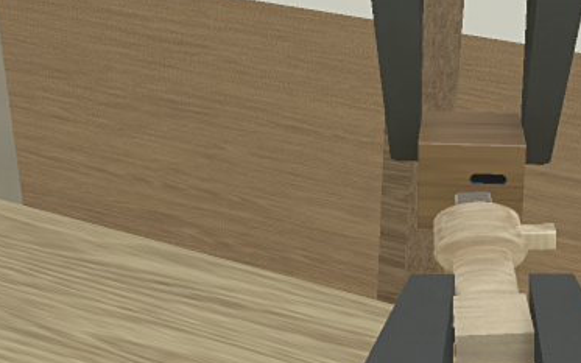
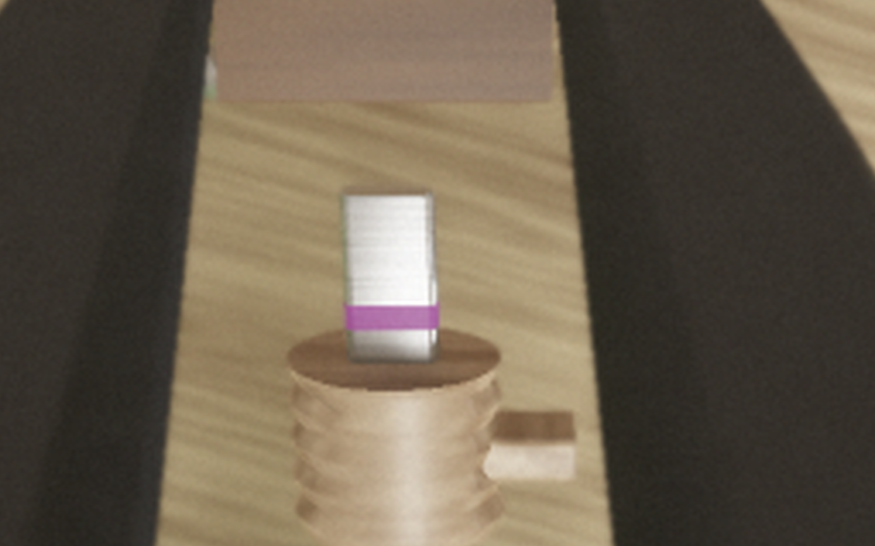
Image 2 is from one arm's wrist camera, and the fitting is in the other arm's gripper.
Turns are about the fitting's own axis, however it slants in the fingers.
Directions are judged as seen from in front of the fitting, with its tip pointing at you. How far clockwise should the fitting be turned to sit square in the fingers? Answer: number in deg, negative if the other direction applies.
0
